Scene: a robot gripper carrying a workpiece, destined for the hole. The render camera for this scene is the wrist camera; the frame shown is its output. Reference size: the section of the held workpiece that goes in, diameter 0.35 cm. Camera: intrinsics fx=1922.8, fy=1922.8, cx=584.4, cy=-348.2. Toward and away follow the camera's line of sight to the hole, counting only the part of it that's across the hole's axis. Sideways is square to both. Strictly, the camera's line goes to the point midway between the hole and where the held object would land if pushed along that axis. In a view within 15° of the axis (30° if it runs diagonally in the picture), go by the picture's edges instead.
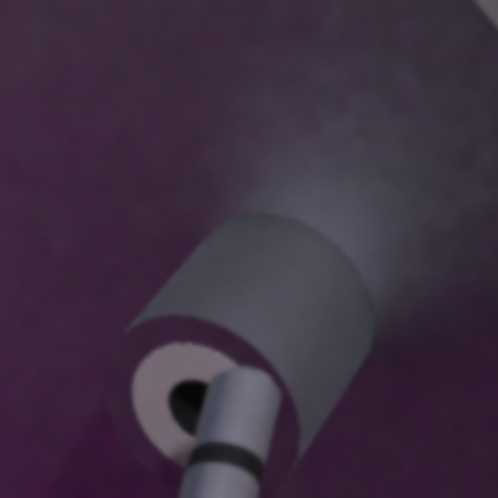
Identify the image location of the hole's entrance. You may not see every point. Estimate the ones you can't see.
(200, 410)

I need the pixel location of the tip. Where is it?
(247, 380)

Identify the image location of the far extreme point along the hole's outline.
(184, 432)

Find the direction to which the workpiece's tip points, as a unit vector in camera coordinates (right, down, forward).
[0.10, -0.62, 0.78]

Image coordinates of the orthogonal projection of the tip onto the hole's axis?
(164, 459)

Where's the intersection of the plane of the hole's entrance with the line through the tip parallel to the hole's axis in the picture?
(282, 332)

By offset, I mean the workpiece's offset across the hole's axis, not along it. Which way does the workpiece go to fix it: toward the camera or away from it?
Away from the camera, 8 mm.

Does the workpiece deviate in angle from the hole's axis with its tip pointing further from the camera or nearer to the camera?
Nearer

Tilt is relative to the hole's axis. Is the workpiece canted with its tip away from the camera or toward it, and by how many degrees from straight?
Tip toward the camera, 13°

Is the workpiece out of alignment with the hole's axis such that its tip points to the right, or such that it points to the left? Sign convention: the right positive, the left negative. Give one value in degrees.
-21

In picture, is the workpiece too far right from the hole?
Yes
